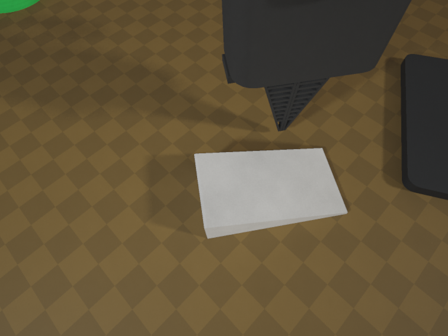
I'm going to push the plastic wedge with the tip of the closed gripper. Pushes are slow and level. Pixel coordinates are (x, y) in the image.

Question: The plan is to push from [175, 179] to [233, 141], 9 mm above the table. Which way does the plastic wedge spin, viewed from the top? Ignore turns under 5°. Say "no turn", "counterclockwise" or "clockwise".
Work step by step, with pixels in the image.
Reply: In the image, it goes mostly right.
The center of mass is at [252, 189].
The push's line passes above the center of mass.
Pushing right, above the center of mass, turns it clockwise.
Answer: clockwise
